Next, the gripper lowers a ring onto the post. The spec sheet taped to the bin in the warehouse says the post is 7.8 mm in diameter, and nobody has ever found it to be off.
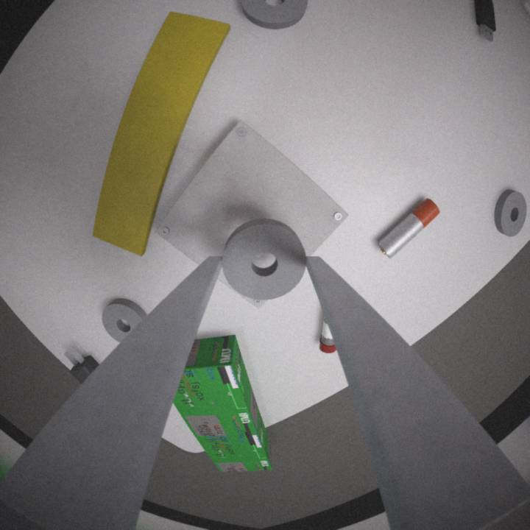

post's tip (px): [256, 250]
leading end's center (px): [263, 256]
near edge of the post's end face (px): [256, 245]
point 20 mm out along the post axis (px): [256, 265]
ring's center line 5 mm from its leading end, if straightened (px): [263, 260]
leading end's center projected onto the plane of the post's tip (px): [263, 250]
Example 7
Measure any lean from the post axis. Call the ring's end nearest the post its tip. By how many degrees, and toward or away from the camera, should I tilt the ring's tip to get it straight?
4 degrees, away from the camera.
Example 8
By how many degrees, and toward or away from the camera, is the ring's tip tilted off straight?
4 degrees, toward the camera.
